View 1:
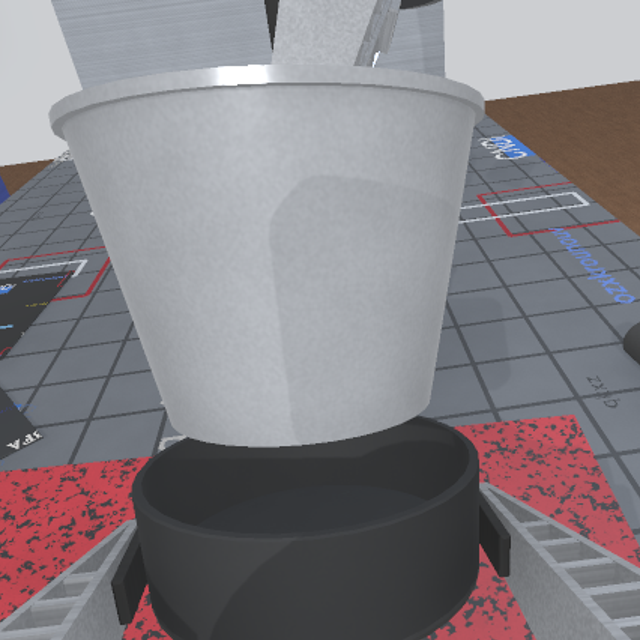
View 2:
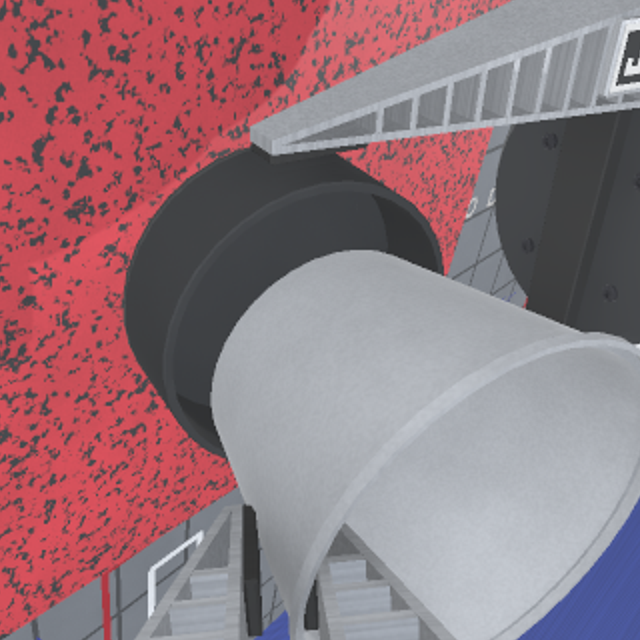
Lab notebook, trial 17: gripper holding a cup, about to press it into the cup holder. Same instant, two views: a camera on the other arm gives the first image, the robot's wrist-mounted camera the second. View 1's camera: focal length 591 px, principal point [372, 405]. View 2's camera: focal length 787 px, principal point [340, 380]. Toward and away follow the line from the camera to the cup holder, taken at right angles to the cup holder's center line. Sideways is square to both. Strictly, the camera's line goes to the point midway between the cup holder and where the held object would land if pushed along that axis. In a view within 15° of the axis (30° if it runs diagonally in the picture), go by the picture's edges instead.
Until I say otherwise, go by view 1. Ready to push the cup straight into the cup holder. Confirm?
Yes. It's lined up and straight, so slide it straight in.
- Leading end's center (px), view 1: [302, 402]
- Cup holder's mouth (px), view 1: [309, 455]
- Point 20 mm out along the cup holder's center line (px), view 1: [301, 362]
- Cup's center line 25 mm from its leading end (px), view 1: [291, 280]
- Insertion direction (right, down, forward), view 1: [0.05, 0.96, 0.28]
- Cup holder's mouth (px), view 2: [316, 336]
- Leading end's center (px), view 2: [329, 367]
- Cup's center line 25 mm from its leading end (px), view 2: [397, 437]
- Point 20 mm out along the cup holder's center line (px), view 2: [366, 385]
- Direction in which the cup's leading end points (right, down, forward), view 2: [-0.52, -0.53, 0.67]
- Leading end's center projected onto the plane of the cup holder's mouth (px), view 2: [303, 341]
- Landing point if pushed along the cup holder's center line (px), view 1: [307, 450]
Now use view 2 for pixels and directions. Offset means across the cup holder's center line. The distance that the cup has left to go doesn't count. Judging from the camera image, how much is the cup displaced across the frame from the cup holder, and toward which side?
2.8 mm toward the left
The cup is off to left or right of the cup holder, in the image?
Left
